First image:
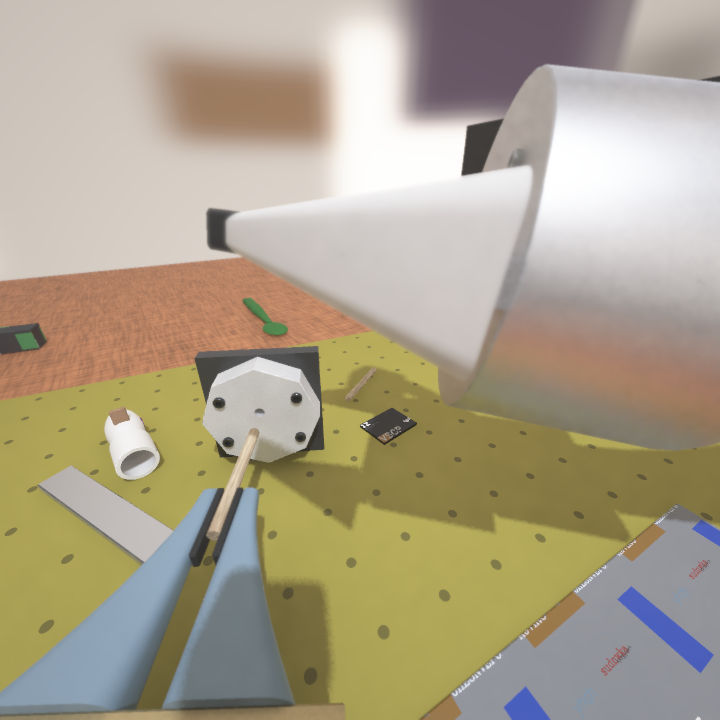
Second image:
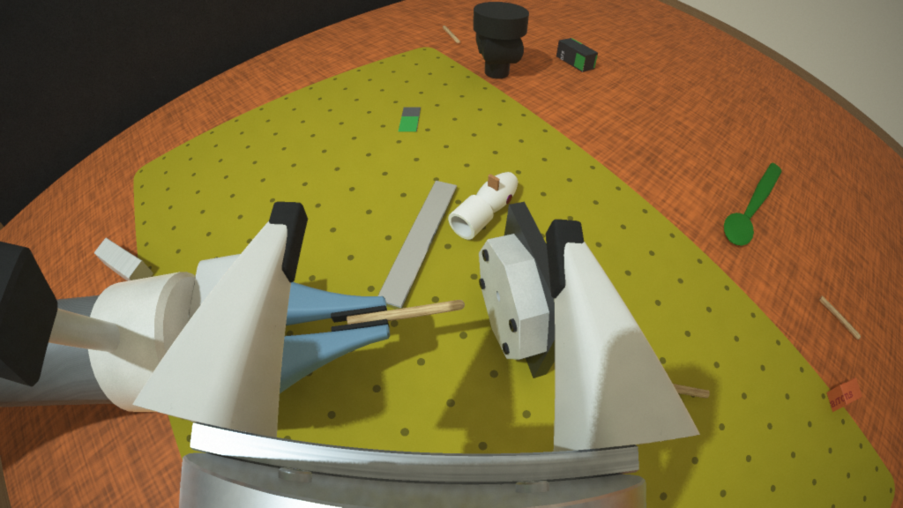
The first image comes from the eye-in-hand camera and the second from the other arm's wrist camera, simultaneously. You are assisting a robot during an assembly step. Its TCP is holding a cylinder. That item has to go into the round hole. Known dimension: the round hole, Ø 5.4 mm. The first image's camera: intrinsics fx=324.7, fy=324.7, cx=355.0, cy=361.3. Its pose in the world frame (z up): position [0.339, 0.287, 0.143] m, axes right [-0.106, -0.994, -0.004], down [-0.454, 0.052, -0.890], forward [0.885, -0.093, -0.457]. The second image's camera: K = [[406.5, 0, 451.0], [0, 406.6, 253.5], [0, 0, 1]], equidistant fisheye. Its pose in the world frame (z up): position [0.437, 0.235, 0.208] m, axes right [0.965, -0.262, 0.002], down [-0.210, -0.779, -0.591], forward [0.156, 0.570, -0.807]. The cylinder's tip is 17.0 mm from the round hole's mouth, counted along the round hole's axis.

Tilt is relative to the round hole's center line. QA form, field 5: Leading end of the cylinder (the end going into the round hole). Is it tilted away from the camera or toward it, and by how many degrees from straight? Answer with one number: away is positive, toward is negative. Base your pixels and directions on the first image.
-2°
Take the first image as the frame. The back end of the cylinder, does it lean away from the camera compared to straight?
Yes
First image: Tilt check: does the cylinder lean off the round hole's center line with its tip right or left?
Right
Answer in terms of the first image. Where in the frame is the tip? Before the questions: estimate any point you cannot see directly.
[255, 429]
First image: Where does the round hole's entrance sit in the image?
[259, 412]
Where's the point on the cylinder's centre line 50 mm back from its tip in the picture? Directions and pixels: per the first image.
[218, 523]
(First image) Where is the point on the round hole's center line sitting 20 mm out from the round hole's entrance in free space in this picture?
[253, 437]
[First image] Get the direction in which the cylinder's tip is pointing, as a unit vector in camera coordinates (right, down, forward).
[-0.02, -0.46, 0.89]
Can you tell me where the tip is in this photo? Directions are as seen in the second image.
[464, 304]
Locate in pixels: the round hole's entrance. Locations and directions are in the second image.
[498, 296]
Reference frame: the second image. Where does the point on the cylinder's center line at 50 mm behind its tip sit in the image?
[357, 320]
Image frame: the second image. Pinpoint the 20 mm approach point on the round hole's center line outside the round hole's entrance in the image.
[457, 306]
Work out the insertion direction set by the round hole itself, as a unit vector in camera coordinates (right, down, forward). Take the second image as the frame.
[0.97, -0.21, 0.16]
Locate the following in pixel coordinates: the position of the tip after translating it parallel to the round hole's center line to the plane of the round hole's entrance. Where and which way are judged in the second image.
[499, 295]
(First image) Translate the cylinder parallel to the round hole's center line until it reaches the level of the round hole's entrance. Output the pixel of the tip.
[260, 409]
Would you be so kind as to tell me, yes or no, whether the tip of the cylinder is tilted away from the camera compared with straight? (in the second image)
No
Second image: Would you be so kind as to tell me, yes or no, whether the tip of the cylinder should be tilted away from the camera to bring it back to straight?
Yes
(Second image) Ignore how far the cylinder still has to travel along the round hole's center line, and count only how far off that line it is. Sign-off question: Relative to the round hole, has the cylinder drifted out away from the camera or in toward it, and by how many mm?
In toward the camera, 2.3 mm
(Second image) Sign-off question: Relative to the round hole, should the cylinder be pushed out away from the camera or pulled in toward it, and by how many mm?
Out away from the camera, 2.3 mm
